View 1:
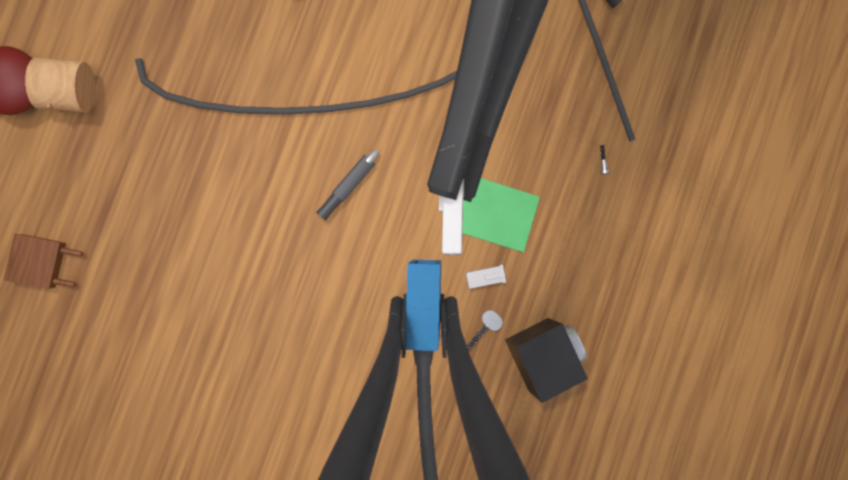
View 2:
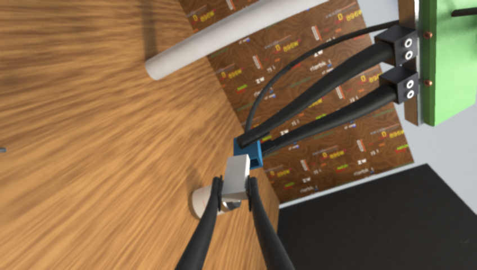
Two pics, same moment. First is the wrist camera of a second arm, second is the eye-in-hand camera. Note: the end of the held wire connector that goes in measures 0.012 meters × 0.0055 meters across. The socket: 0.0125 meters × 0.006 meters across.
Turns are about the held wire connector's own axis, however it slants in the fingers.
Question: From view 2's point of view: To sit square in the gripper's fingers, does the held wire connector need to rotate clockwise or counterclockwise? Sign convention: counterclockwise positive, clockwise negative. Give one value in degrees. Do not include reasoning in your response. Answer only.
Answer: -17

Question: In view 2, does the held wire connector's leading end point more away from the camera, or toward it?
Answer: away

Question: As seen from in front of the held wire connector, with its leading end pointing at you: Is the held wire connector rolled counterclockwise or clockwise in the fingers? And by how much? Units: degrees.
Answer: clockwise, 17 degrees

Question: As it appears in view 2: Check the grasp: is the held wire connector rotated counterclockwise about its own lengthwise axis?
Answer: yes
